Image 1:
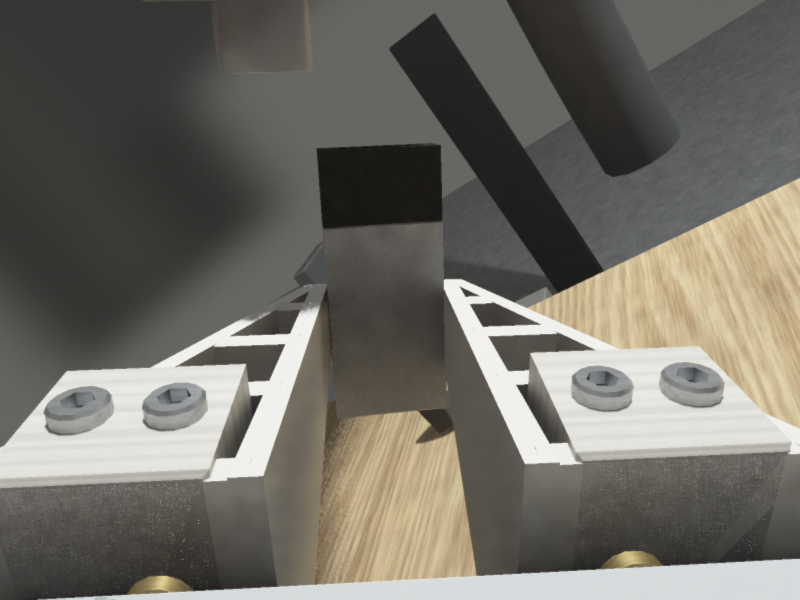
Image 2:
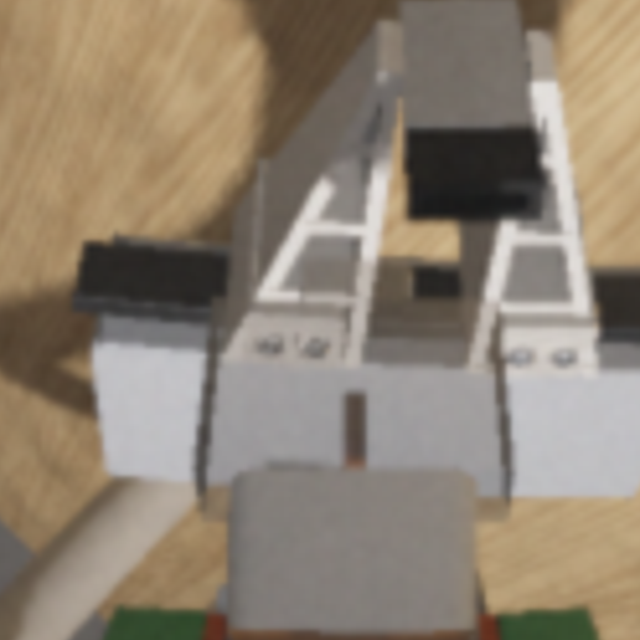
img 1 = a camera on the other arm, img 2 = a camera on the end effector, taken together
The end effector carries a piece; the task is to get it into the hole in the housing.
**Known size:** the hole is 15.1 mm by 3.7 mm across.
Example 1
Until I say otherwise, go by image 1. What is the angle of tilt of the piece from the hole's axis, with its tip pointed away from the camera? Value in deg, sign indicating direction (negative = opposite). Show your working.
Tip at (266, 72)
10 mm back along its center line: (260, 0)
If it were straight, that would be at (260, 1)
The difference has a component of 0.3 px towards the camera
At about 1.26 px/mm, that's 0.3 / 1.26 = 0.2 mm
Its back end leans asin(0.2 / 10) = 1° that way, so its tip points away from the camera
Answer: 1
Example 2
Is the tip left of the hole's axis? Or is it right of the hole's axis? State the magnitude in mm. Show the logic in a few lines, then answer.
Tip at (266, 72), hole at (377, 146)
Gap along the axis ≈ 11.7 mm
Pushed straight in, it lands at (273, 151)
Its miss has a component of 103.4 px left
Scale that way ≈ 6.35 px/mm
Offset = 103.4 / 6.35 = 16.3 mm
Answer: 16.3 mm left
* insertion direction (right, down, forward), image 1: [0.04, 0.96, 0.27]
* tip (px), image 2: (356, 265)
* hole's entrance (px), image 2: (475, 202)
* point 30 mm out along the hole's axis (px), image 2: (490, 369)
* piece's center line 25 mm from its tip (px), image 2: (354, 418)
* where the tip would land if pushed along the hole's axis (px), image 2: (357, 204)
